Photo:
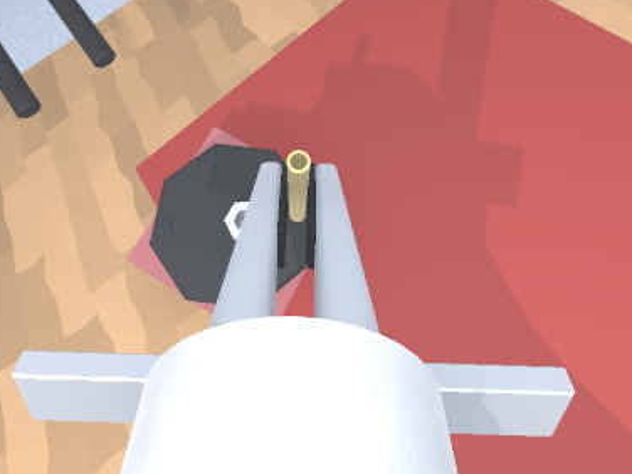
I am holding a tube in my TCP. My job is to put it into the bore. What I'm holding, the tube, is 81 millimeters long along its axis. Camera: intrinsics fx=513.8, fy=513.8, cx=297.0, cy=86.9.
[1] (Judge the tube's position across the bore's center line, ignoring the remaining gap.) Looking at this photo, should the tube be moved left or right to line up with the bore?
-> It should be moved left.
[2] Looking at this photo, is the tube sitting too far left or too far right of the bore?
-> It's sitting too far right.
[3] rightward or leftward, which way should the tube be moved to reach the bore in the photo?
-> leftward
